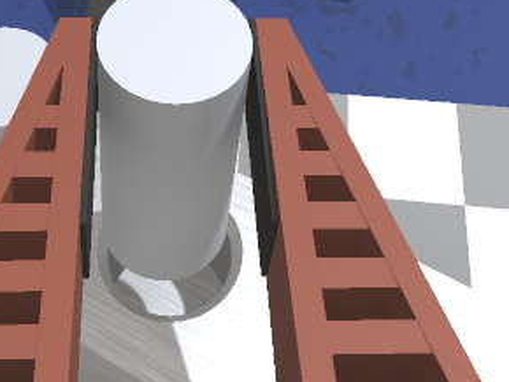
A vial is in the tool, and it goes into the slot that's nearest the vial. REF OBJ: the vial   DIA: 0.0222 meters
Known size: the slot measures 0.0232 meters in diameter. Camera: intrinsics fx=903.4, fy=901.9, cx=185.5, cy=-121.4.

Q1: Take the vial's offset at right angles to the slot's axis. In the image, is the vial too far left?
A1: Yes

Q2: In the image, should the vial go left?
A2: No
